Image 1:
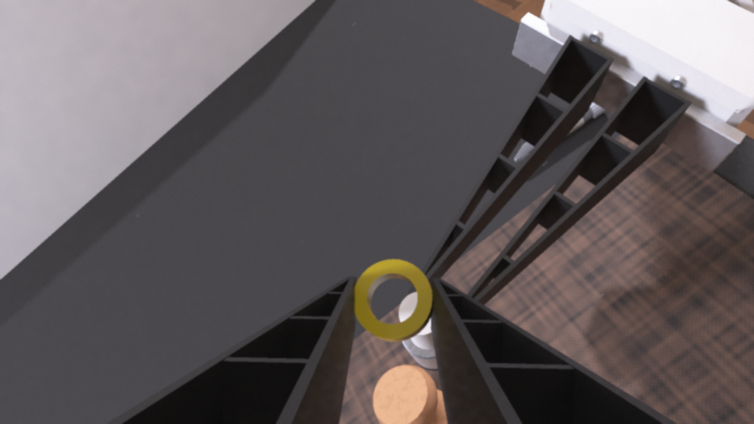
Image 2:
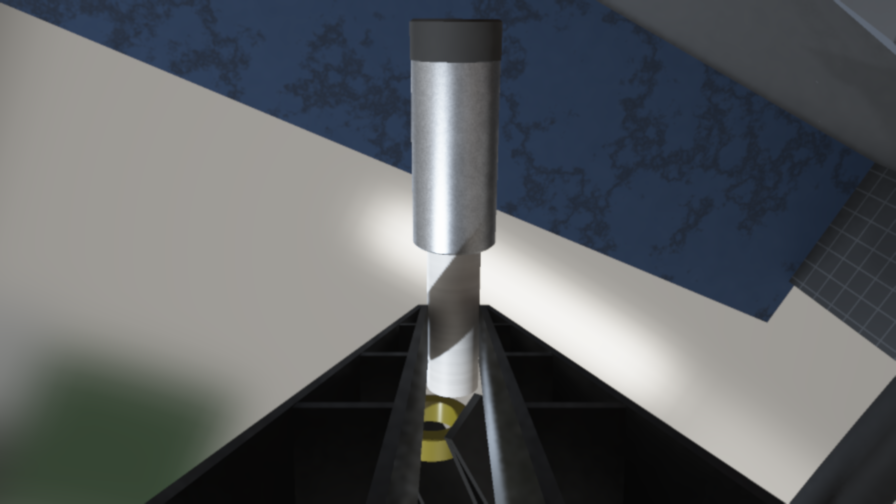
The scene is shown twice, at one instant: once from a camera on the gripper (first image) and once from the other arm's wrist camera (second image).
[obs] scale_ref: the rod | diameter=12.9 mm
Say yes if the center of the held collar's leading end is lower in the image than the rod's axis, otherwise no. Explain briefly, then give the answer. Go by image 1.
Leading end at (395, 302), rod at (420, 313)
Gap along the axis ≈ 11.0 mm
Pushed straight on, it lands at (399, 309)
Its miss has a component of 4.1 px toward the top of the picture
Scale that way ≈ 3.34 px/mm
Offset = 4.1 / 3.34 = 1.2 mm
So: No
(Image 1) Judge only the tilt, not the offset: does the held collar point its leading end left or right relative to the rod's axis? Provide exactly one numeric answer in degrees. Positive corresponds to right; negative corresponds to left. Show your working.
Leading end at (395, 302)
10 mm back along its center line: (389, 295)
If it were straight, that would be at (391, 295)
The difference has a component of 1.5 px left
At about 3.73 px/mm, that's 1.5 / 3.73 = 0.4 mm
Its back end leans asin(0.4 / 10) = 2° that way, so its leading end points right
So: 2
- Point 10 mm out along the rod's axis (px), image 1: (417, 306)
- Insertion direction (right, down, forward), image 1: [0.14, 0.33, 0.93]
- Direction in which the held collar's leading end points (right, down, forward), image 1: [0.18, 0.33, 0.93]
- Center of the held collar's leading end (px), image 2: (431, 415)
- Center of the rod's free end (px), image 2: (452, 384)
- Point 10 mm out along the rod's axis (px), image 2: (452, 418)
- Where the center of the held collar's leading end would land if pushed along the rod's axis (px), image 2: (431, 378)
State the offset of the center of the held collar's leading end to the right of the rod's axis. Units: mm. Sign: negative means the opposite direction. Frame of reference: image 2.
-5.6
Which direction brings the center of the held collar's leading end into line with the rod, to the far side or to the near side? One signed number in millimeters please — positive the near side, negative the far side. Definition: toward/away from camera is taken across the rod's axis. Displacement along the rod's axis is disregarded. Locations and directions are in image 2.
3.1
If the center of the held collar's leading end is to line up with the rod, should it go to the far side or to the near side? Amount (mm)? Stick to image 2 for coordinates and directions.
3.1 mm to the near side
